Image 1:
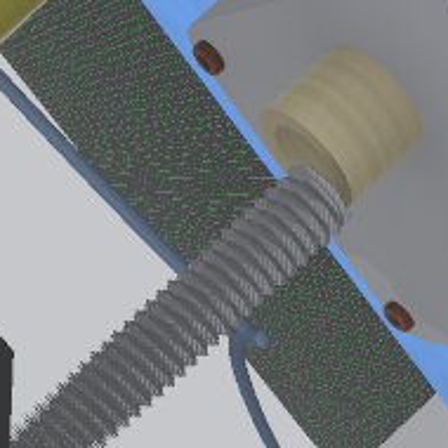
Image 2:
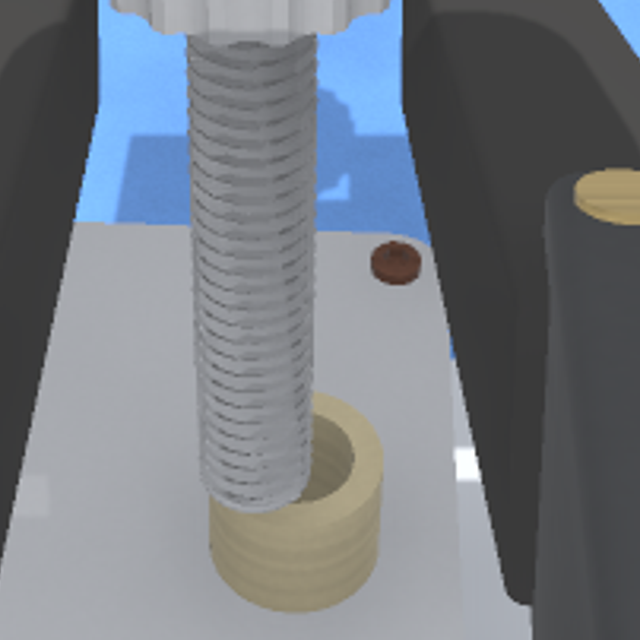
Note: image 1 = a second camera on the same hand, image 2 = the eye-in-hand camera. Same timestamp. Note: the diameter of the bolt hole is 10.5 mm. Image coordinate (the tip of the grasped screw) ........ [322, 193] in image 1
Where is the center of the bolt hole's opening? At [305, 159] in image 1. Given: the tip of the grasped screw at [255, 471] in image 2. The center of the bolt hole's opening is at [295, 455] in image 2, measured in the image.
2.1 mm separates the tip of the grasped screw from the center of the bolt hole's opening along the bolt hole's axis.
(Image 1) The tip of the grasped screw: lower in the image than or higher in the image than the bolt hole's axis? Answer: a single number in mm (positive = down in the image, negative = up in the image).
+4.5

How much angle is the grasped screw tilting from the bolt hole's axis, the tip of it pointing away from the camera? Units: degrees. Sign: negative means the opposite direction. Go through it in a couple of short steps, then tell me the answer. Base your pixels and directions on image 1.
Tip at [322, 193]
30 mm back along its center line: [140, 361]
If it were straight, that would be at [140, 361]
The difference has a component of 0.6 px farther from the camera
At about 1.3 px/mm, that's 0.6 / 1.3 = 0.5 mm
Its back end leans asin(0.5 / 30) = 1° that way, so its tip points closer to the camera
So: -1

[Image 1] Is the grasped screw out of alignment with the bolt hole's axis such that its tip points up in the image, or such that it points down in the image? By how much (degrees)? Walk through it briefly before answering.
Tip at [322, 193]
30 mm back along its center line: [140, 361]
If it were straight, that would be at [140, 361]
The difference has a component of 0.8 px down in the image
At about 8.4 px/mm, that's 0.8 / 8.4 = 0.1 mm
Its back end leans asin(0.1 / 30) = 0° that way
So: 0 degrees
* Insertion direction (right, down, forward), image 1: [0.74, -0.67, 0.06]
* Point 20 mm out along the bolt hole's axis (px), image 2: [299, 292]
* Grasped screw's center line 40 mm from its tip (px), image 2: [252, 107]
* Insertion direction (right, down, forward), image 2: [0.00, 0.84, 0.55]
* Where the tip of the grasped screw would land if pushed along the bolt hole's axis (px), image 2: [255, 487]
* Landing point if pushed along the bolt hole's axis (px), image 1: [335, 181]
